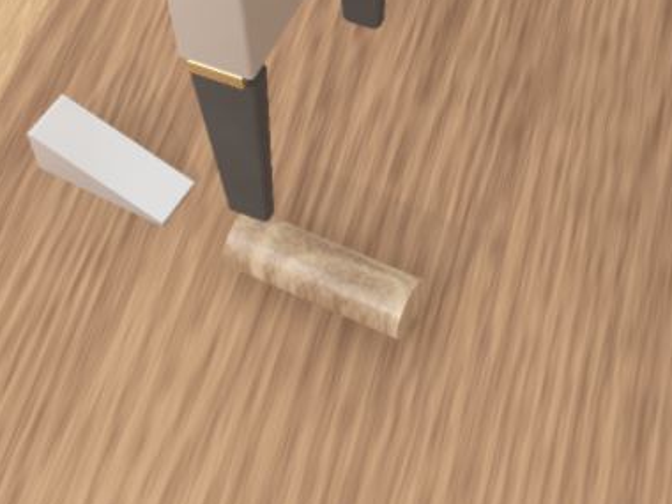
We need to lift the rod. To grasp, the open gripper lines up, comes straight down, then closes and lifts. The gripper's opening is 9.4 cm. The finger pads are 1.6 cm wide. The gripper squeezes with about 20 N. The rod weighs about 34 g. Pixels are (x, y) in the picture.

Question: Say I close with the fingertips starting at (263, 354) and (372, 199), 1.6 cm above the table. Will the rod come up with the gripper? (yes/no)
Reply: yes
